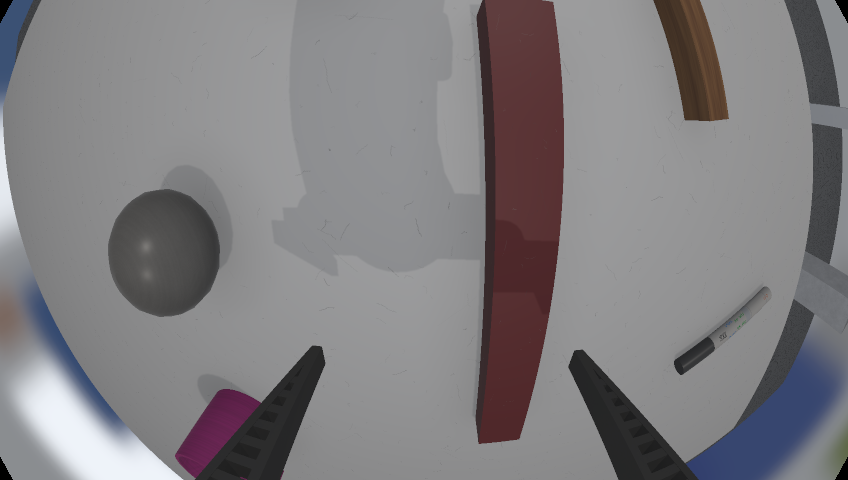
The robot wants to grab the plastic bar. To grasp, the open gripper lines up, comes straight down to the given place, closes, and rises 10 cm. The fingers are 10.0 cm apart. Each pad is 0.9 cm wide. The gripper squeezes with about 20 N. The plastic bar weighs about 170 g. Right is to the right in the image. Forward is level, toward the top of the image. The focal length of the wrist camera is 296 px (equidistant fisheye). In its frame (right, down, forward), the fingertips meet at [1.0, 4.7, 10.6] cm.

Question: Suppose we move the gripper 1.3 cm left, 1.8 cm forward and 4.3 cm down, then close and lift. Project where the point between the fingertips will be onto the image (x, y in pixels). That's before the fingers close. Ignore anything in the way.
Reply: [420, 273]

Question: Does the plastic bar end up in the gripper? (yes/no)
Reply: no
